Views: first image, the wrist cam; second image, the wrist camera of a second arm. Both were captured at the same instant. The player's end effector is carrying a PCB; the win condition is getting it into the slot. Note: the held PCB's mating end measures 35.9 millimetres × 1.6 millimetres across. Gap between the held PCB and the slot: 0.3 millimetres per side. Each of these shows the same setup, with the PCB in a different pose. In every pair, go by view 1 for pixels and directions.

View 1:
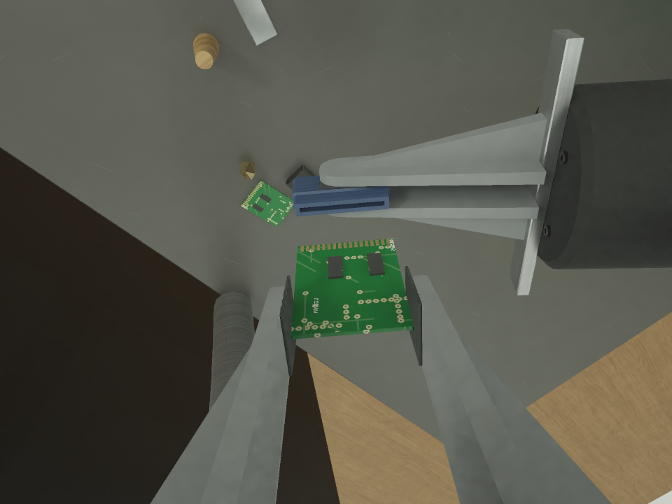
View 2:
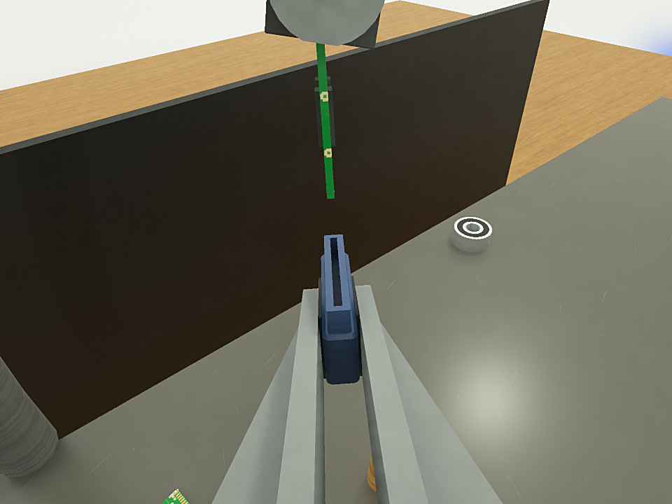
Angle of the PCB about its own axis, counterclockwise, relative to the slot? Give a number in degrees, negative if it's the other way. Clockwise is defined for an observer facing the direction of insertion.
0

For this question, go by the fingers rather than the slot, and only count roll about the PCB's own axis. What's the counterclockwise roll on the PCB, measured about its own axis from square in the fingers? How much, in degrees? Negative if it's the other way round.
0
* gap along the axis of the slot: 28.4 mm

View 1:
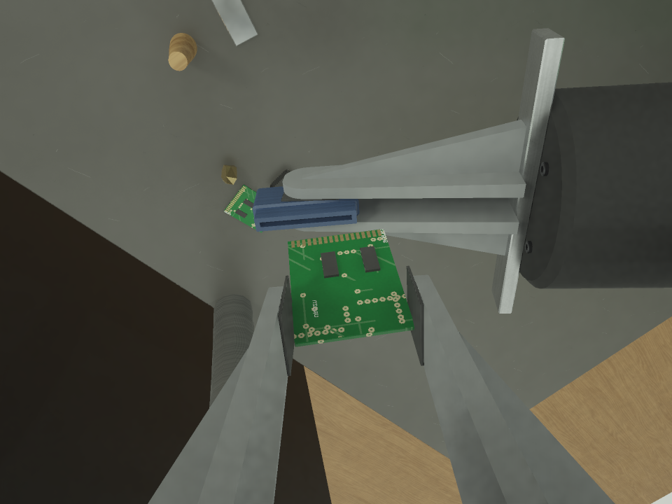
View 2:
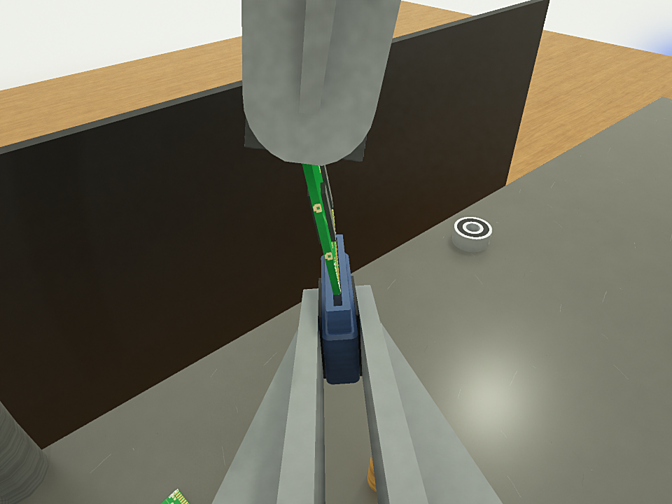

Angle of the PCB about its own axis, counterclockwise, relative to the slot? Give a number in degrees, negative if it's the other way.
0

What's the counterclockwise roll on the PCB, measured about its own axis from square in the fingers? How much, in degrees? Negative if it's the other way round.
0
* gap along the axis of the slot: 12.6 mm

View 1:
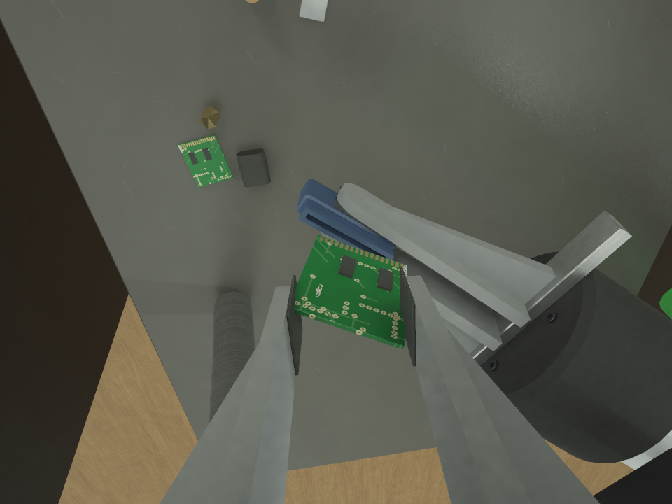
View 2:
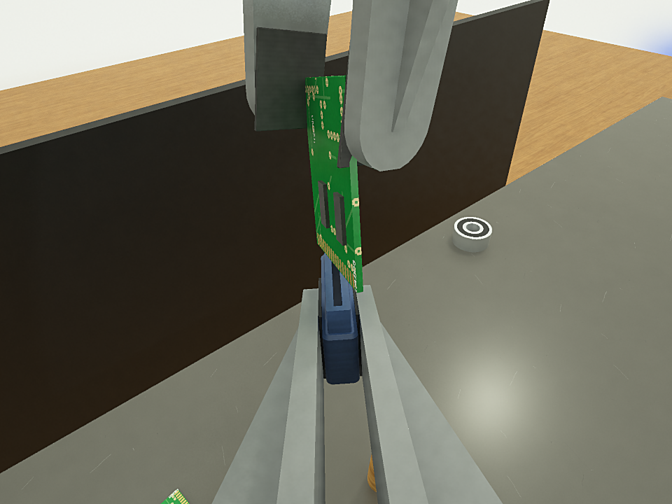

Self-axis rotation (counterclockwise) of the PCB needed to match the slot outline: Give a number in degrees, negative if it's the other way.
-15

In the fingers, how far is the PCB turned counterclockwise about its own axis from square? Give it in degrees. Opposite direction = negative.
-22
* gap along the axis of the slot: 4.6 mm

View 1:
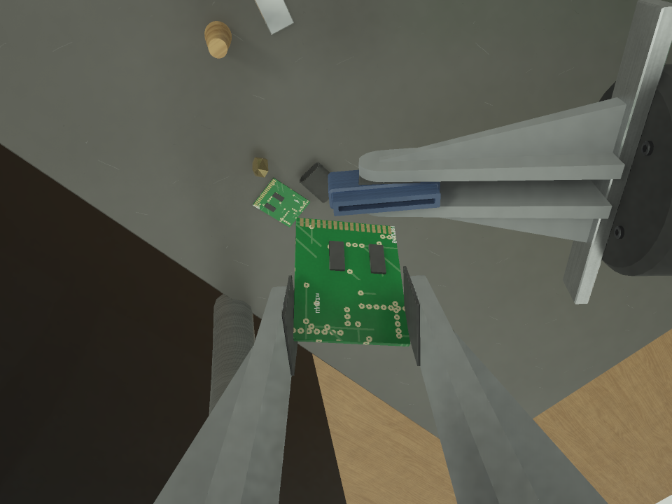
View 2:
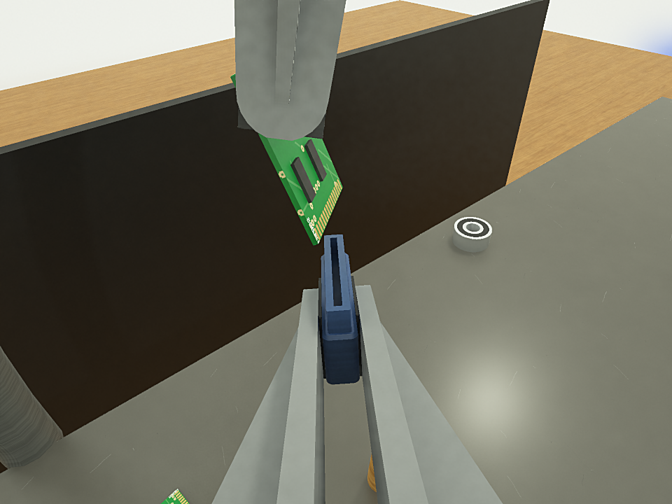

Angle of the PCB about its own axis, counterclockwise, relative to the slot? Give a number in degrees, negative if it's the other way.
-14

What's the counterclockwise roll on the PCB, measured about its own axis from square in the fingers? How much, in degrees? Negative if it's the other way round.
-14
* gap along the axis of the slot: 9.4 mm

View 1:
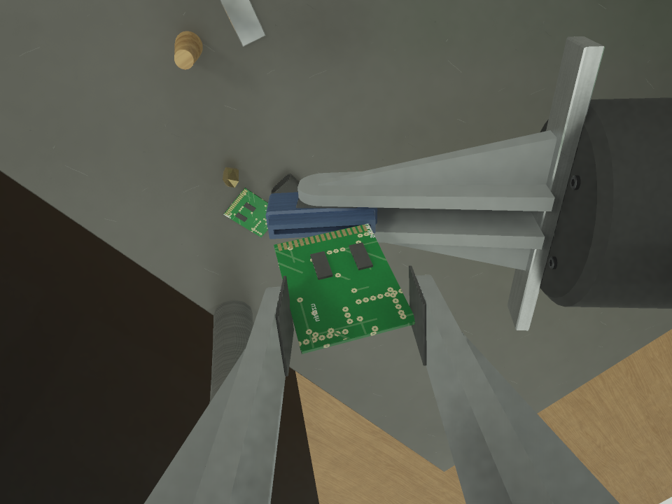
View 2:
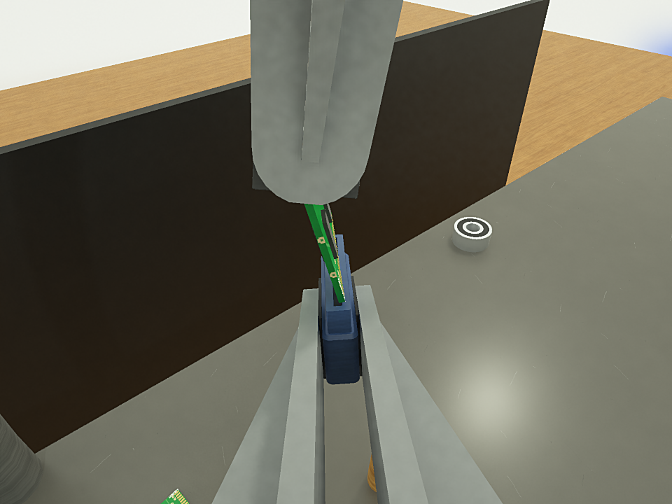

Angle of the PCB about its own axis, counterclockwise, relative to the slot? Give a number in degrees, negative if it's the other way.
2

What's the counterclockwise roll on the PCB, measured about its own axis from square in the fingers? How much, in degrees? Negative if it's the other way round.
-1
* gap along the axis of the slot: 4.2 mm

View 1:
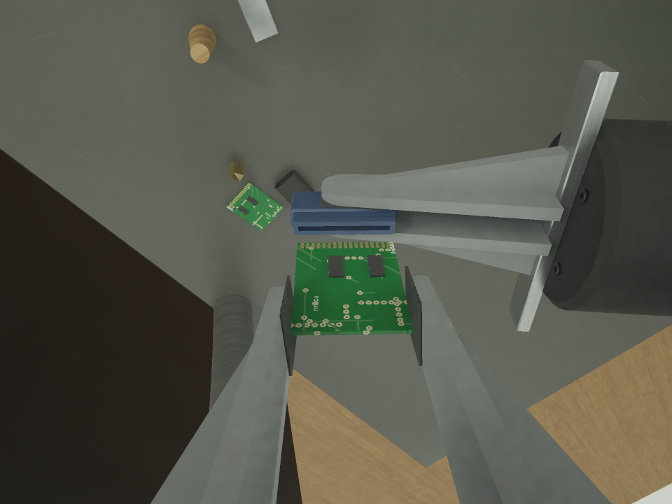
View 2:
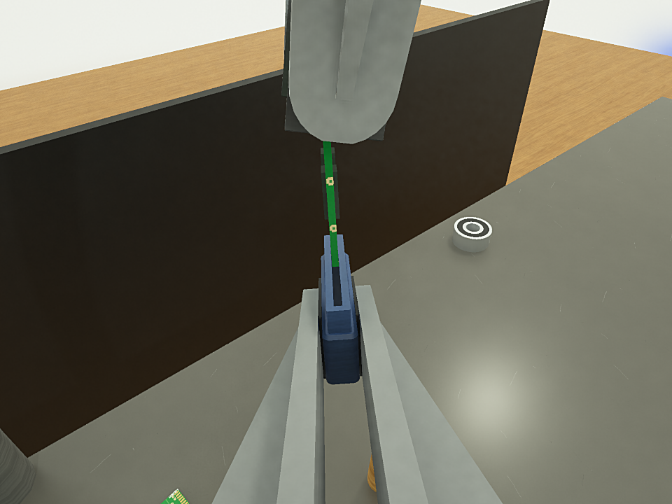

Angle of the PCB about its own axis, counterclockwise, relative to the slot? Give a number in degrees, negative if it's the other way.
0

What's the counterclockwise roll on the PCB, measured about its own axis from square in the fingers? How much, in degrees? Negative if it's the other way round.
-5
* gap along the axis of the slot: 10.9 mm
